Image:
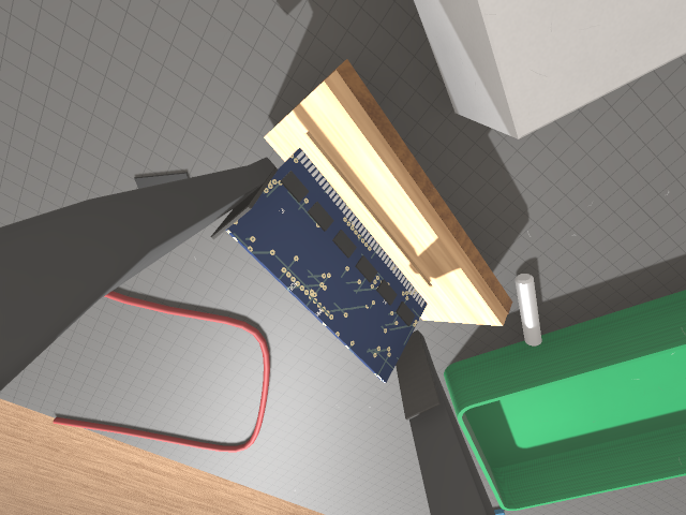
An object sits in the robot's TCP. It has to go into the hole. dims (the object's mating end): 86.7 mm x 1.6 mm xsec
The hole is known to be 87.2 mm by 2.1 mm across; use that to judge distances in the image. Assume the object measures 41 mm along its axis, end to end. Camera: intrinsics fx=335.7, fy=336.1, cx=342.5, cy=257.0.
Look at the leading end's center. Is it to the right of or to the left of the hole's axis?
right

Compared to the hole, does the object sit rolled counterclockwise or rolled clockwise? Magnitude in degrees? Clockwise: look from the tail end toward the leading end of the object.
0 deg
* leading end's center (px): [370, 235]
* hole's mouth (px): [376, 218]
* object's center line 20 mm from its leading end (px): [344, 271]
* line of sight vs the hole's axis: 54 deg
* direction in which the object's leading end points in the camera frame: [0.52, -0.72, 0.46]
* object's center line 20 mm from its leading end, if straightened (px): [345, 271]
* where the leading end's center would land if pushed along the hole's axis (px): [379, 221]
